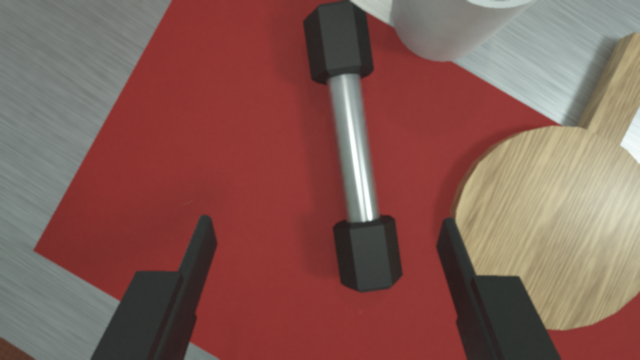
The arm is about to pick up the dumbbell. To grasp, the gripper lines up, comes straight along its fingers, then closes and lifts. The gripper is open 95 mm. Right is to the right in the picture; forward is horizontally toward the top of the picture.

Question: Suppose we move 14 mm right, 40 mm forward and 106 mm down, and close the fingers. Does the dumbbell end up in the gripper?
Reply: Yes.
